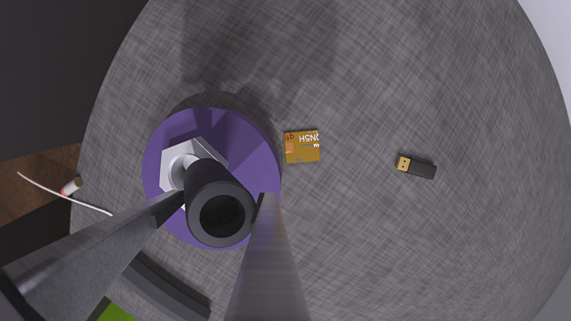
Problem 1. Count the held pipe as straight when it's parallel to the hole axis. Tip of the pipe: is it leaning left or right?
Left.

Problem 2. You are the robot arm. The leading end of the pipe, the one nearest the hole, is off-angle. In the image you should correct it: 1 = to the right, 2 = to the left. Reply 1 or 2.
1

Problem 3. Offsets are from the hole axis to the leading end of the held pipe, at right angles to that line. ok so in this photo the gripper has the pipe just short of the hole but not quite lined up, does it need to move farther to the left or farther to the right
farther to the left

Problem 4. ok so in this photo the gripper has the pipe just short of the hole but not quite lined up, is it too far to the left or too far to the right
too far to the right
